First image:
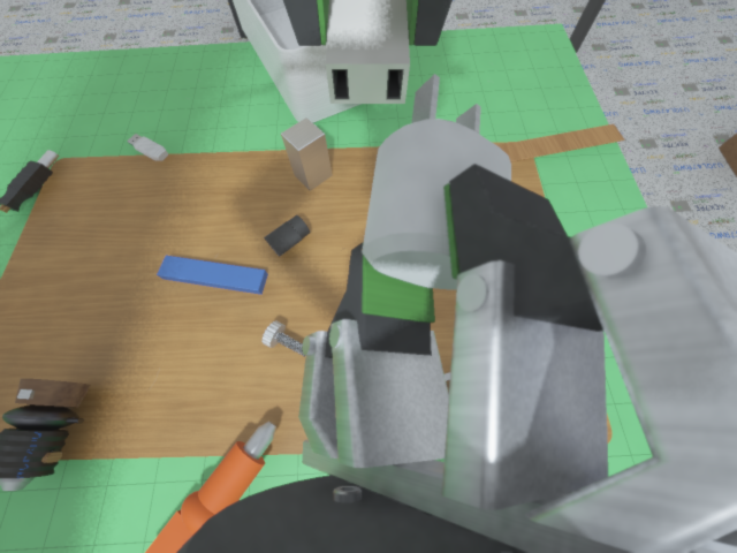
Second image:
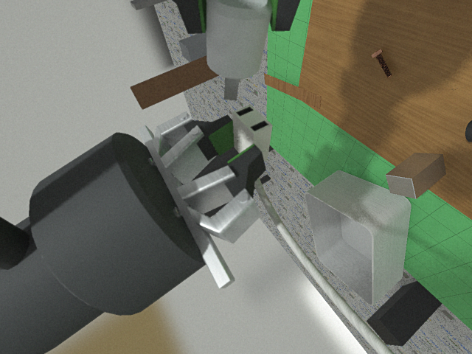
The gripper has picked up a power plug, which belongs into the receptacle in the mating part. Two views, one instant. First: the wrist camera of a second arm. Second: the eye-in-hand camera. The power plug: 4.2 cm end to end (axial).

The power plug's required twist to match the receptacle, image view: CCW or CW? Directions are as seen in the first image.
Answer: CCW

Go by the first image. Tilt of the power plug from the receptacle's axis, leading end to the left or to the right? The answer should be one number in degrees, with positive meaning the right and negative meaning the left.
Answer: 9

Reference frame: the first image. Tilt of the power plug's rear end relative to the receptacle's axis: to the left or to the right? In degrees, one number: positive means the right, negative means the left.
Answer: -9

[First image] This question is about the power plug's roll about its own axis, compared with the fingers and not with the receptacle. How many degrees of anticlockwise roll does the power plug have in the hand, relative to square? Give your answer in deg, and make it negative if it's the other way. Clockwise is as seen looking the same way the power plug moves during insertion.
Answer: 0

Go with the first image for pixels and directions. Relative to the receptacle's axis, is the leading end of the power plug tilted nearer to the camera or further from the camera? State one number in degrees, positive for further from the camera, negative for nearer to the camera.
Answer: -3

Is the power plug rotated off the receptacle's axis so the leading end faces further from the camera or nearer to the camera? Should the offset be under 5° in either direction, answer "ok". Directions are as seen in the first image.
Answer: ok
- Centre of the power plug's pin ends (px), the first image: (448, 98)
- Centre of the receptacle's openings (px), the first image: (367, 84)
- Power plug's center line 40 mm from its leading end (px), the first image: (433, 263)
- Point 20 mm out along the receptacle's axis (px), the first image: (367, 153)
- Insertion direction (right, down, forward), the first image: [0.00, -0.93, 0.36]
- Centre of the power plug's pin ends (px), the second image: (230, 91)
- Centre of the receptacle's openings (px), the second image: (251, 118)
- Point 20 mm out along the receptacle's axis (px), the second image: (253, 81)
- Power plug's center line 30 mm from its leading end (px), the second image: (236, 28)
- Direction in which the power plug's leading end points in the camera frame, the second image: [-0.10, 0.51, 0.85]
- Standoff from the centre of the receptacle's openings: 5.2 mm
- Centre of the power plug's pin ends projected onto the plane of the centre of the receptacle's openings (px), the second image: (230, 99)
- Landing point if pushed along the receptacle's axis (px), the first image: (446, 81)

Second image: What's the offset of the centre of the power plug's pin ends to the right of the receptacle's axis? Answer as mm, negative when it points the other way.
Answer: -10.7

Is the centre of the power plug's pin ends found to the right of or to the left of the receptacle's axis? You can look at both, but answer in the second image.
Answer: Left
